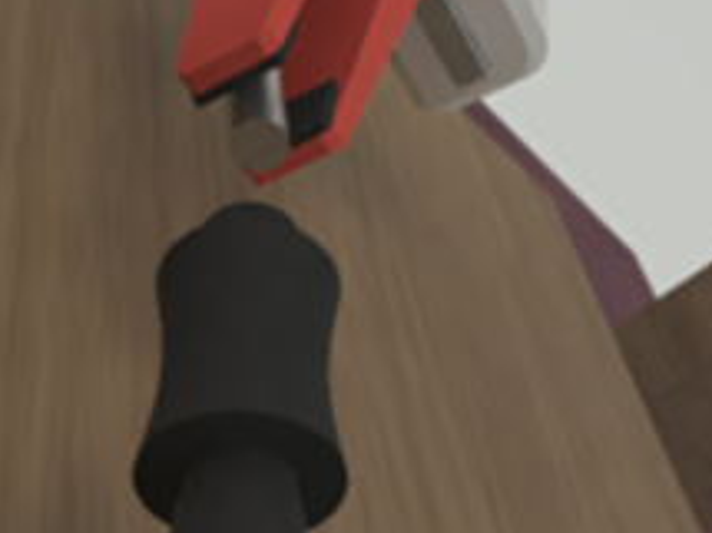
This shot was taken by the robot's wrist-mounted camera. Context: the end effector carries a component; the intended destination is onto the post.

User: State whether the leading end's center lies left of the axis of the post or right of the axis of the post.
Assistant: left
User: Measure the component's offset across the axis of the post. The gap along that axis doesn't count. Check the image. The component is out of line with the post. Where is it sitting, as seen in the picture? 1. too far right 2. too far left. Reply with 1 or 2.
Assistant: 2
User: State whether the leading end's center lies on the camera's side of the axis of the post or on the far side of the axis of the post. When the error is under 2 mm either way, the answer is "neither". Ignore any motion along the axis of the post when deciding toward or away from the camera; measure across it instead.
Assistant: camera's side
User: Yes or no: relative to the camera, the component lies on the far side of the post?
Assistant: No
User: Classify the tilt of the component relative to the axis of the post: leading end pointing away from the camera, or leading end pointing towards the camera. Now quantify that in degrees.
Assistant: towards, 4°
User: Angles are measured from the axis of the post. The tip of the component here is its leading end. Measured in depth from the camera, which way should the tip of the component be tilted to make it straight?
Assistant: Away from the camera
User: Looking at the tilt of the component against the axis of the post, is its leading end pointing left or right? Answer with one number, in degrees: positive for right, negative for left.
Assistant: 4
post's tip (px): (259, 145)
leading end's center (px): (250, 240)
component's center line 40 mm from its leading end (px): (241, 469)
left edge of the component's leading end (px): (199, 241)
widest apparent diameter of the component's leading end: 102 px
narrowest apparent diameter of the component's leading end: 79 px
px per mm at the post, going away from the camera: 5.5
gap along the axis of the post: 29.7 mm
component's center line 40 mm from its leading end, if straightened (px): (265, 454)
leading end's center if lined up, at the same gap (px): (269, 260)
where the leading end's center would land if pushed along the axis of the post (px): (242, 126)
